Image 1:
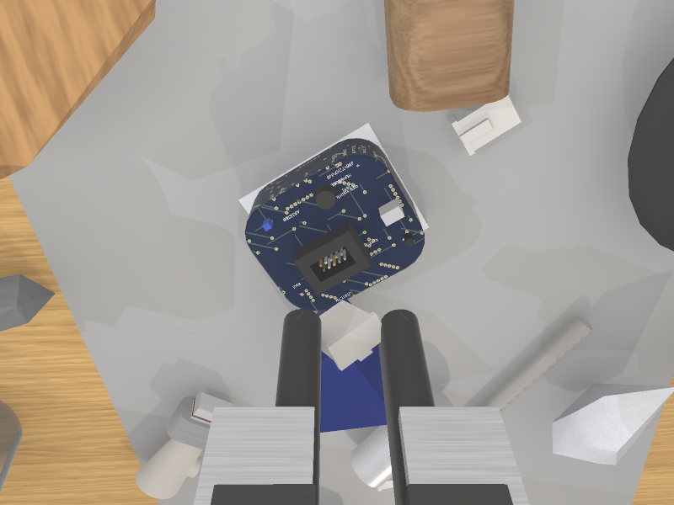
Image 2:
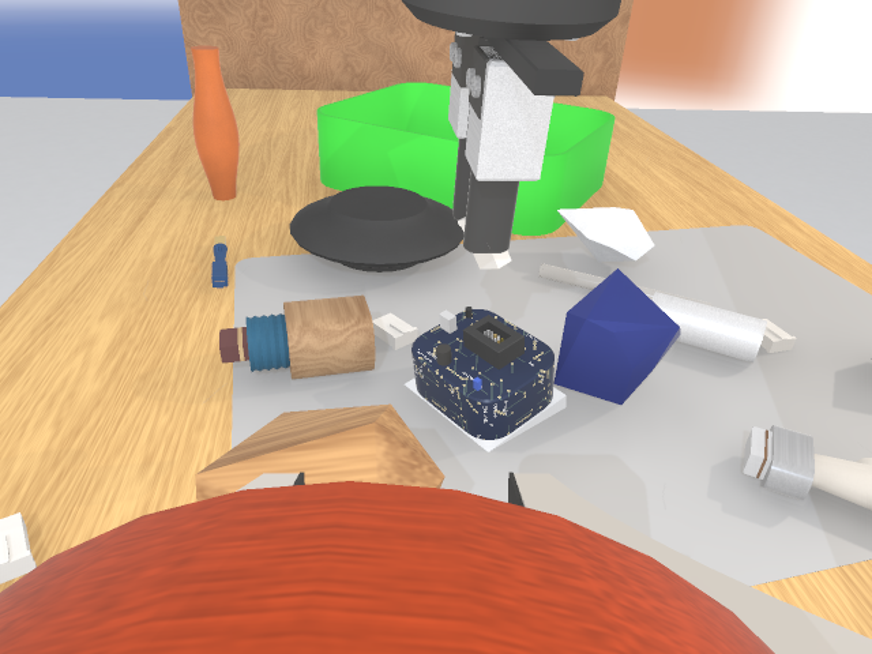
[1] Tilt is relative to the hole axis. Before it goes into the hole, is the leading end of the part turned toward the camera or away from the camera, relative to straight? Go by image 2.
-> toward
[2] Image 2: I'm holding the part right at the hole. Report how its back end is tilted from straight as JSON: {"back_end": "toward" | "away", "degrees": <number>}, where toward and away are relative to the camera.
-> {"back_end": "away", "degrees": 18}
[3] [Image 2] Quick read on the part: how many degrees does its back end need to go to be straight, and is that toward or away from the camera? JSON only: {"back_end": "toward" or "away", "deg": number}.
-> {"back_end": "toward", "deg": 18}
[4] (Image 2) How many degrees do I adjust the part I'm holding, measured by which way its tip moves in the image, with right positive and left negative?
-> -21°
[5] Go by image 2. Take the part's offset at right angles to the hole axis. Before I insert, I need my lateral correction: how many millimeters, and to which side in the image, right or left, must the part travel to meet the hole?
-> 2 mm, left
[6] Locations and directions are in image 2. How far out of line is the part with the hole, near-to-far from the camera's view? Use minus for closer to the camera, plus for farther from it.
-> -1 mm
